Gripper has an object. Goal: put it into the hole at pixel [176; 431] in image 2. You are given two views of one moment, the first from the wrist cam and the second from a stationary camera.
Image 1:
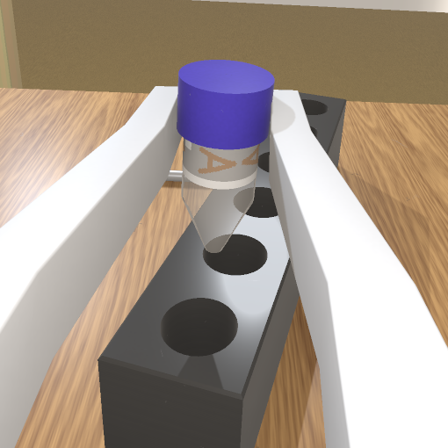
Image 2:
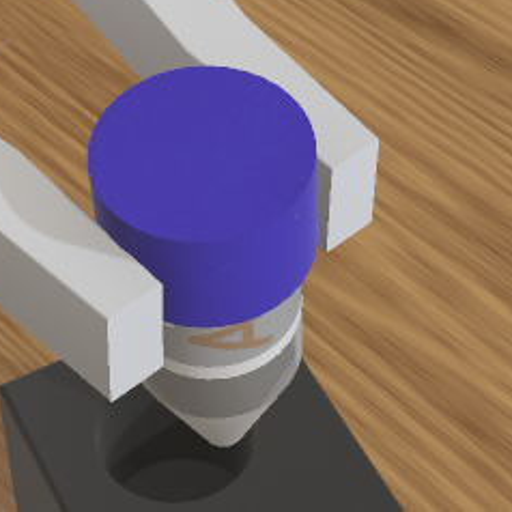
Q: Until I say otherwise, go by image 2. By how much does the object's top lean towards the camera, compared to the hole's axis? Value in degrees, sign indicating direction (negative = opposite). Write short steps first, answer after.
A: Tip at (223, 428)
50 mm back along its center line: (201, 152)
If it were straight, that would be at (216, 142)
The difference has a component of 9.3 px nearer to the camera
At about 7.51 px/mm, that's 9.3 / 7.51 = 1.2 mm
Its top leans asin(1.2 / 50) = 1° that way, so its tip points further from the camera
Answer: 1
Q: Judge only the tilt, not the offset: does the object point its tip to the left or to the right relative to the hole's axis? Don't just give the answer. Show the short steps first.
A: Tip at (223, 428)
50 mm back along its center line: (201, 152)
If it were straight, that would be at (216, 142)
The difference has a component of 15.1 px to the left
At about 10.03 px/mm, that's 15.1 / 10.03 = 1.5 mm
Its top leans asin(1.5 / 50) = 2° that way, so its tip points to the right
Answer: Right
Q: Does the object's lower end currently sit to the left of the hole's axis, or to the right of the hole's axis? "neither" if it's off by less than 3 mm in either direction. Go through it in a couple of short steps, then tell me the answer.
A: Tip at (223, 428), hole at (176, 431)
Gap along the axis ≈ 16.2 mm
Pushed straight in, it lands at (225, 504)
Its miss has a component of 46.2 px to the right
Scale that way ≈ 7.99 px/mm
Offset = 46.2 / 7.99 = 5.8 mm
Answer: Right
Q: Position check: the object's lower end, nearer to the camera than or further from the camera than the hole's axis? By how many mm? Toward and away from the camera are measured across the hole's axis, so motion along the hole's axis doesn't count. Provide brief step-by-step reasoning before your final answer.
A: Image 2: tip at (223, 428), hole at (176, 431)
Image 1: tip at (213, 247), hole at (199, 325)
Let g be the gap along the axis, d the offset away from image 2's camera, and s the offset to the right in image 2
s ≈ 5.8 mm
In image 2 it looks -0.1 mm out along the axis: 0.55 g + 0.83 d - 0.02 s = -0.1
In image 1 it looks 19.8 mm out along the axis: 0.71 g - 0.5 d + 0.5 s = 19.8
Solving: g = 16.2 mm, d = -10.7 mm
Answer: 10.7 mm nearer
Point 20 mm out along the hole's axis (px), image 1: (200, 264)
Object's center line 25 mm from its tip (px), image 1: (219, 168)
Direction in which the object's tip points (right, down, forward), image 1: [-0.10, 0.91, 0.40]
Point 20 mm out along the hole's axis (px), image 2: (171, 336)
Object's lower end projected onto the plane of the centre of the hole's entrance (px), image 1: (212, 293)
